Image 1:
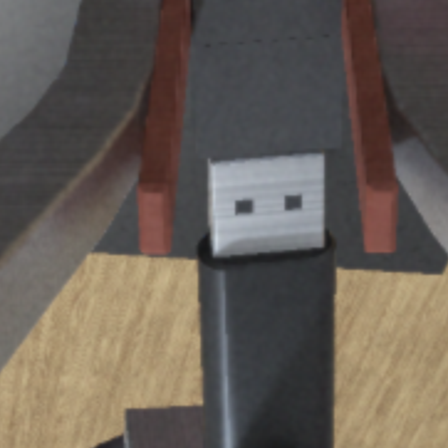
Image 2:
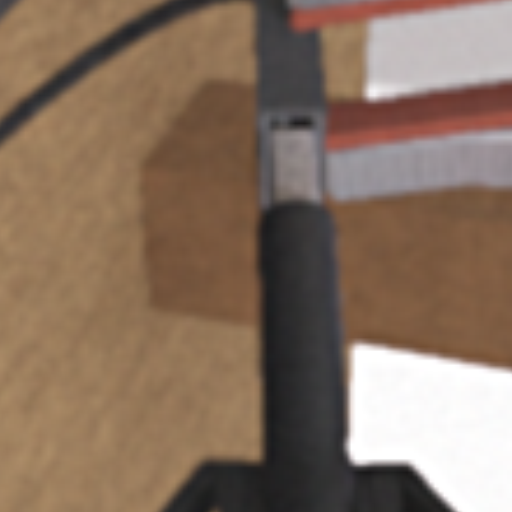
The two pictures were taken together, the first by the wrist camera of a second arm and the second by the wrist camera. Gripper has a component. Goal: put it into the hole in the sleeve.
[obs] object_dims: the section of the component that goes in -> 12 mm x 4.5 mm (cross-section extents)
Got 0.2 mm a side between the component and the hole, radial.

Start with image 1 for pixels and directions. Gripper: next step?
It's lined up and straight, so slide it straight in.
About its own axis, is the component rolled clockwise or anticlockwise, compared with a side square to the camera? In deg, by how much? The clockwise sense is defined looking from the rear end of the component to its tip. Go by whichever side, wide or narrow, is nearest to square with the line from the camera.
clockwise, 8 degrees
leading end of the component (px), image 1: [265, 147]
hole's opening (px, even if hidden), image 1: [265, 135]
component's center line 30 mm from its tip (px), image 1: [268, 372]
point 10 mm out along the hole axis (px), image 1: [265, 214]
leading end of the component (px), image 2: [292, 172]
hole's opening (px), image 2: [291, 163]
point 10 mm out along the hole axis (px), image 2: [294, 226]
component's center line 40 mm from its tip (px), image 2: [305, 466]
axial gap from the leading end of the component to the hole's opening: 1.5 mm
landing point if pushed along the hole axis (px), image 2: [291, 163]
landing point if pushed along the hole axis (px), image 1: [265, 135]
